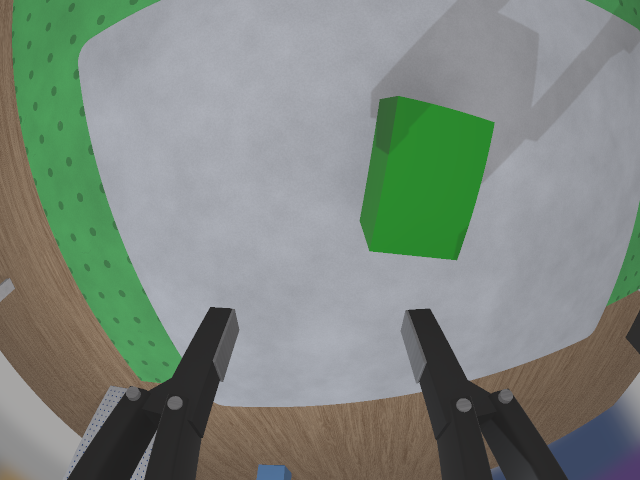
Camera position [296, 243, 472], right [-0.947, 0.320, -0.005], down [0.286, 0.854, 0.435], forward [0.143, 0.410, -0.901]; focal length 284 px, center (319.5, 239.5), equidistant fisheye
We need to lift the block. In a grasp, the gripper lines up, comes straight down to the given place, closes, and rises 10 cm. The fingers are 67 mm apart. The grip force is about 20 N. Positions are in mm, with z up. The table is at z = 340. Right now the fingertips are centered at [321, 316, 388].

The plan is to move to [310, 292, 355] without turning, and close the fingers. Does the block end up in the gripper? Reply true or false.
false

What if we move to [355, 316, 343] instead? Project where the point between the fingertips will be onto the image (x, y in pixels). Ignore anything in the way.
[261, 280]

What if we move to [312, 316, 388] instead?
[341, 317]
